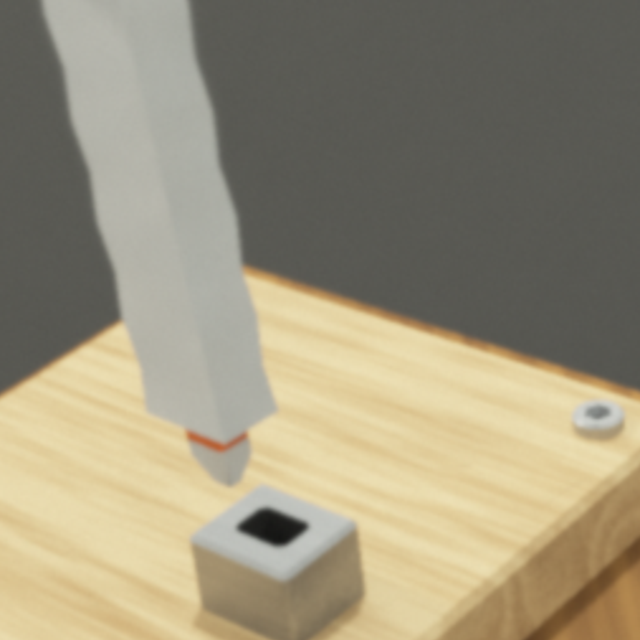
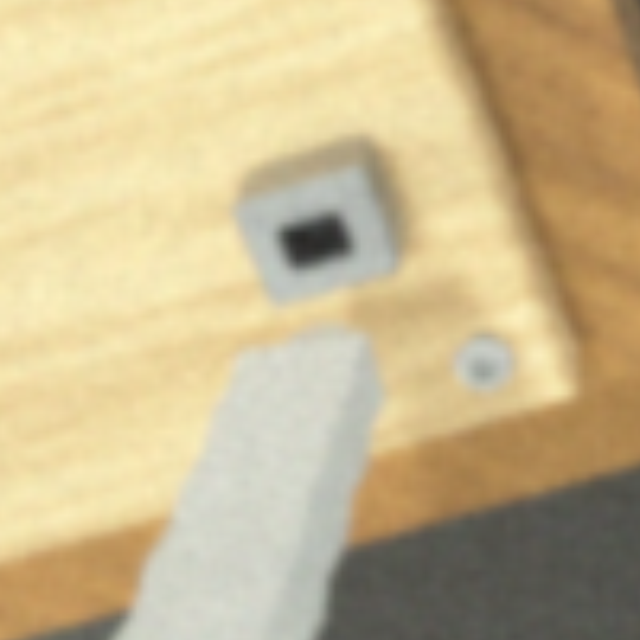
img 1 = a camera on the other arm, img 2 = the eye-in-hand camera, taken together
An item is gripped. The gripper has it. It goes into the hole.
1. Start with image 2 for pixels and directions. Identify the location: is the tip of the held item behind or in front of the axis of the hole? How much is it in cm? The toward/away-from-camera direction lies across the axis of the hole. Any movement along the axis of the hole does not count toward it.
0.3 cm behind
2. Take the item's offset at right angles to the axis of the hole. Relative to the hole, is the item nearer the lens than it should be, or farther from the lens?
Farther
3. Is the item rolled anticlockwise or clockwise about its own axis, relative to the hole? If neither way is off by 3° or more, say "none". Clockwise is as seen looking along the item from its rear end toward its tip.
clockwise
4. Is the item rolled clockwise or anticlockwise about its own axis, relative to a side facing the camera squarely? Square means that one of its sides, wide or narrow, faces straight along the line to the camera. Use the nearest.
anticlockwise
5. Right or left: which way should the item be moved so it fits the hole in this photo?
left
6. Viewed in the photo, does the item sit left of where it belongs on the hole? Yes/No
No
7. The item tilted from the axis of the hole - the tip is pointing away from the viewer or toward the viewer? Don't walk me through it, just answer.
toward
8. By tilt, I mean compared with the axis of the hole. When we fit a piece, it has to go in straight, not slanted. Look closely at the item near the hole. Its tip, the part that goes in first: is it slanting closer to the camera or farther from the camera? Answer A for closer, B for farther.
A
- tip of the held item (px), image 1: [228, 481]
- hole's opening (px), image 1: [272, 526]
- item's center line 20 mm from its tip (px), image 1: [168, 230]
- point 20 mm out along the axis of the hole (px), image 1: [238, 292]
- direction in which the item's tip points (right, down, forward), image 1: [0.19, 0.88, 0.45]
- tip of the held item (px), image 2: [328, 331]
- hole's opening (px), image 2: [315, 241]
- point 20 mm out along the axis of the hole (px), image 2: [281, 384]
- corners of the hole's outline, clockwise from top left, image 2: [275, 230], [338, 210], [355, 252], [292, 271]
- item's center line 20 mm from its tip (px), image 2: [266, 503]
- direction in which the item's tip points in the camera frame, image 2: [0.13, -0.37, 0.92]
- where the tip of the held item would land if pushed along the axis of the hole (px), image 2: [337, 287]
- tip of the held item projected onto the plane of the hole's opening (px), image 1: [239, 553]
